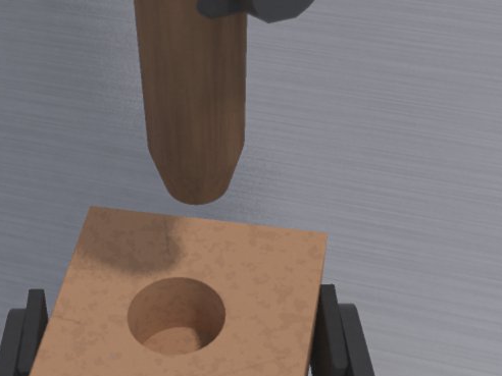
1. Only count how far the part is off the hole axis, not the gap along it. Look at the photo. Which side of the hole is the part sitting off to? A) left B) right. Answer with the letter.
B
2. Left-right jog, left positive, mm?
3.8 mm
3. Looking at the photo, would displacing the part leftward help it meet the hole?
Yes
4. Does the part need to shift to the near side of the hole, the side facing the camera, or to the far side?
near
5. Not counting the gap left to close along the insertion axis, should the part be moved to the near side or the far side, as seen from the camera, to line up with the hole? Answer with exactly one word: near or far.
near
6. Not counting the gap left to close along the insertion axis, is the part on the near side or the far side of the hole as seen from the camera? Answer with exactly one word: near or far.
far
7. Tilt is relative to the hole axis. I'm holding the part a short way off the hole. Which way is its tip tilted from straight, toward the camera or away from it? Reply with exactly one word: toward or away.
away
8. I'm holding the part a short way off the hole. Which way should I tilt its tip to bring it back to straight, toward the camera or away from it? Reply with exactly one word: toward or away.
toward
